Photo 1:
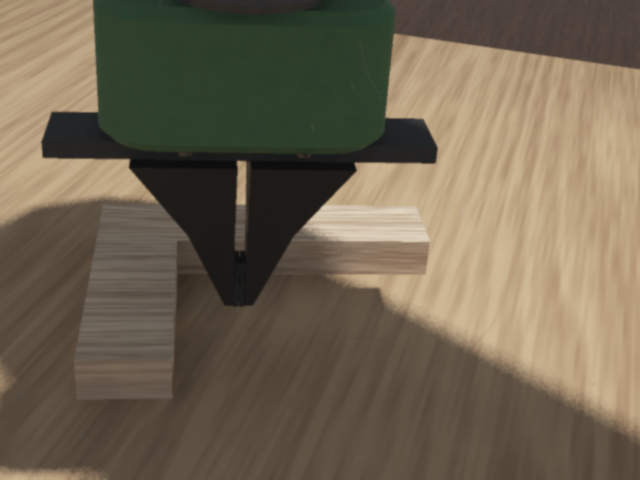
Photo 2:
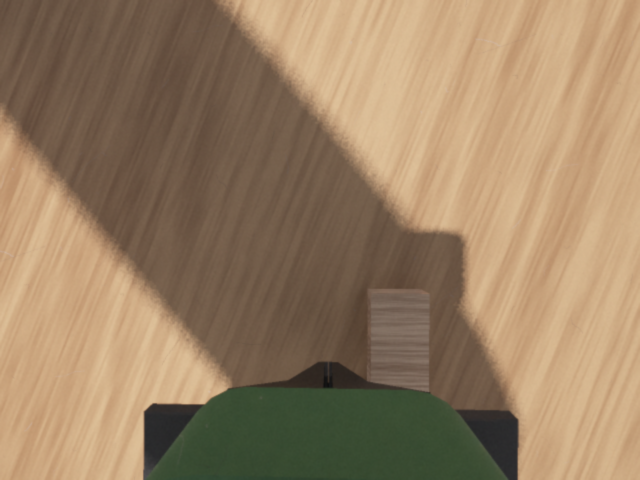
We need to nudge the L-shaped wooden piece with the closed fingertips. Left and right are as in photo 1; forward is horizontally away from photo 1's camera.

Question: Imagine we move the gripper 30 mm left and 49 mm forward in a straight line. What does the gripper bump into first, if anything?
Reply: The L-shaped wooden piece
